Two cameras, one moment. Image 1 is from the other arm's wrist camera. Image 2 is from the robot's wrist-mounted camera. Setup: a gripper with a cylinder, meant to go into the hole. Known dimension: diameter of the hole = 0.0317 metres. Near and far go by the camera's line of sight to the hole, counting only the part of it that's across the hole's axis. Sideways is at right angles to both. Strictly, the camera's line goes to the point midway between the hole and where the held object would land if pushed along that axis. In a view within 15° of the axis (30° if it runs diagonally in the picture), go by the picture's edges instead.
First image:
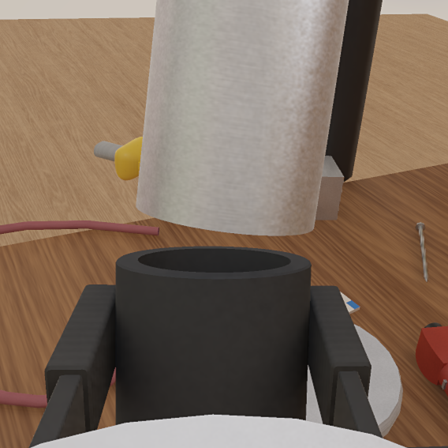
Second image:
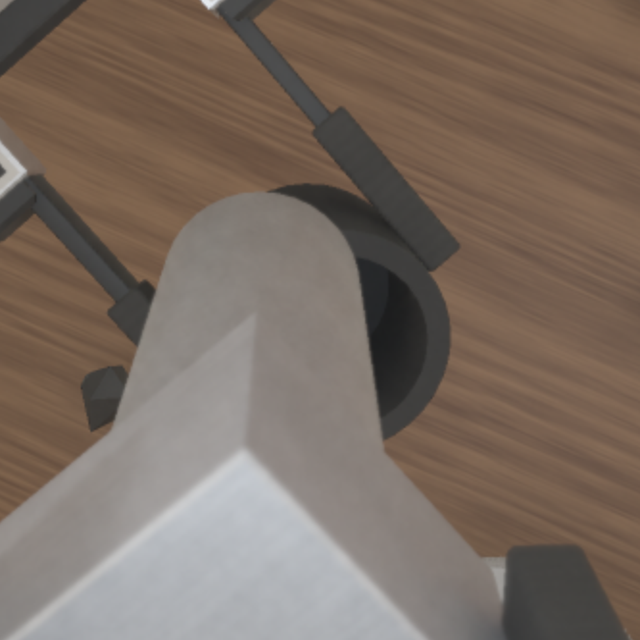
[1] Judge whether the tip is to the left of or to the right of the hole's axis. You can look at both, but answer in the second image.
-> Left

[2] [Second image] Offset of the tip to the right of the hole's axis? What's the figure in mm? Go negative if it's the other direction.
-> -7.3

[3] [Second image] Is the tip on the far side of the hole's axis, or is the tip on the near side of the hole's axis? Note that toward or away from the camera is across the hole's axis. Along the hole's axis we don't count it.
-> Near side
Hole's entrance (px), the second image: (337, 345)
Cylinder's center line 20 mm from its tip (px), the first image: (241, 100)
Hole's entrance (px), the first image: (215, 259)
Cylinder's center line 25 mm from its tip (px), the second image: (257, 337)
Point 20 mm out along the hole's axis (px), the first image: (217, 163)

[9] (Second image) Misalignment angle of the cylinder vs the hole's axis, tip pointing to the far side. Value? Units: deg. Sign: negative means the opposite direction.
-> 3
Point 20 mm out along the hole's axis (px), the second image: (357, 384)
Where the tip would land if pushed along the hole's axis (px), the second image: (254, 270)
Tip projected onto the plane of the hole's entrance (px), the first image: (225, 276)
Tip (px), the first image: (226, 215)
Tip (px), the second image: (261, 288)
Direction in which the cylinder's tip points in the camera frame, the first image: [-0.14, 0.97, 0.17]
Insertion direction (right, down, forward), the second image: [-0.22, -0.34, 0.91]
